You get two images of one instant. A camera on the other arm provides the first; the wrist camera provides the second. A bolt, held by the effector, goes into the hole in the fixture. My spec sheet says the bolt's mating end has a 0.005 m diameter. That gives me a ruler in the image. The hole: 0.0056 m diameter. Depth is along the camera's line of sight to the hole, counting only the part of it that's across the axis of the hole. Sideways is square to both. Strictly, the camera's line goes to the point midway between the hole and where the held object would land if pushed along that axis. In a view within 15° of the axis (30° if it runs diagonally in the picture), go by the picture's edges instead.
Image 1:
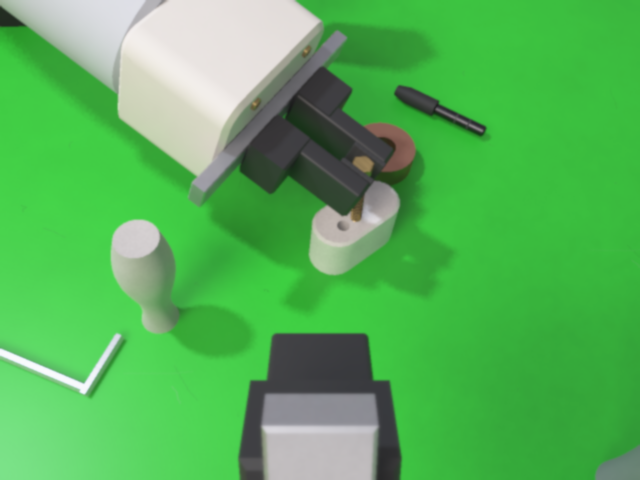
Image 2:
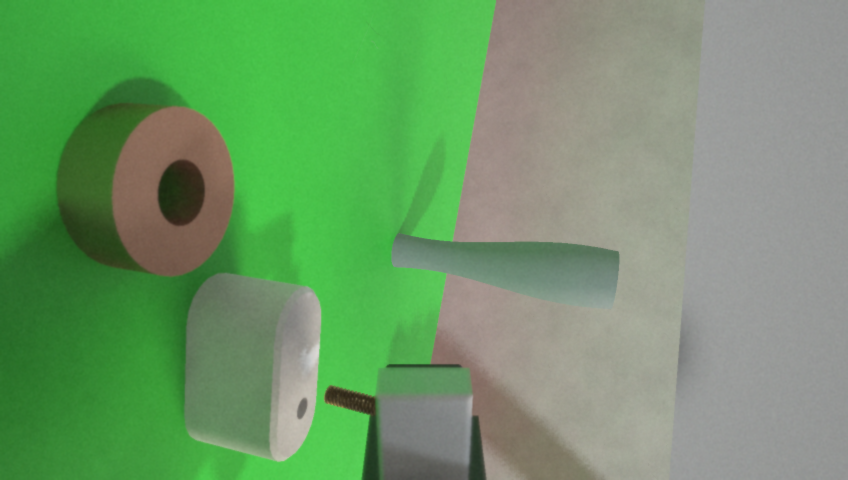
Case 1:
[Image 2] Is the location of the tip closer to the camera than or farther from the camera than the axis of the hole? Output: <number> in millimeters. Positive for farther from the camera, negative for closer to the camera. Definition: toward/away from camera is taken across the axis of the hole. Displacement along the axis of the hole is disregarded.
0.6
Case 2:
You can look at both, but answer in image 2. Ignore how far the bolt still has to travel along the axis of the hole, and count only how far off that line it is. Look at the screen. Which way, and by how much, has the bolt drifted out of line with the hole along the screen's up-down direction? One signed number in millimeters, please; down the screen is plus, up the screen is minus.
-4.8 mm
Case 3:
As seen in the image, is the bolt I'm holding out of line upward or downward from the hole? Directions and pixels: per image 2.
upward
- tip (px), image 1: (355, 217)
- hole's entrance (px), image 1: (343, 225)
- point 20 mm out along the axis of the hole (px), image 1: (348, 198)
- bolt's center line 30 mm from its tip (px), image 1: (361, 171)
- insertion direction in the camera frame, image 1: [-0.07, 0.55, 0.83]
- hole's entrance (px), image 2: (302, 408)
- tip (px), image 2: (328, 393)
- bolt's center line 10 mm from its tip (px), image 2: (363, 403)
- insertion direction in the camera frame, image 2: [-0.96, -0.13, 0.25]
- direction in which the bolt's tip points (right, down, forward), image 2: [-0.94, -0.15, 0.30]
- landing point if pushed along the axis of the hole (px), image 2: (308, 389)
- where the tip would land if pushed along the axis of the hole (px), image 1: (354, 225)
